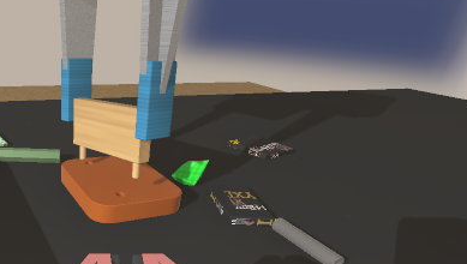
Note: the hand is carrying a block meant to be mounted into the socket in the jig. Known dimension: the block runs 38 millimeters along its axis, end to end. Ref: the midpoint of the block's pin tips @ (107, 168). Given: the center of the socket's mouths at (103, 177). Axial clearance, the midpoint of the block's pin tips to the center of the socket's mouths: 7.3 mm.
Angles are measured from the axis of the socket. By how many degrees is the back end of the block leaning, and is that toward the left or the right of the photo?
2°, toward the left.
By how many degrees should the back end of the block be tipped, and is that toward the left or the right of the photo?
2°, toward the right.
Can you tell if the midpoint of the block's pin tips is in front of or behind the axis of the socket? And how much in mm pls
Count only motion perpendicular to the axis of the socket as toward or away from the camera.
In front, 2 mm
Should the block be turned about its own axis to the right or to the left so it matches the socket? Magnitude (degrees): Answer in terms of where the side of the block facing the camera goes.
Left, 16 deg
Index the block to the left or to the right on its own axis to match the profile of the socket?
Left
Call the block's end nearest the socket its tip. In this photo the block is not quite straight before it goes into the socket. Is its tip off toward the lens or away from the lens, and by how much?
Toward the lens, 6°
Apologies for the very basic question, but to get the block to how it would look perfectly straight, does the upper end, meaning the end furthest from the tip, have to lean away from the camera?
No
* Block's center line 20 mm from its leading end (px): (108, 134)
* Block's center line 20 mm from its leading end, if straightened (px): (110, 135)
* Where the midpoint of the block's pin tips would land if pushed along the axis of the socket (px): (106, 179)
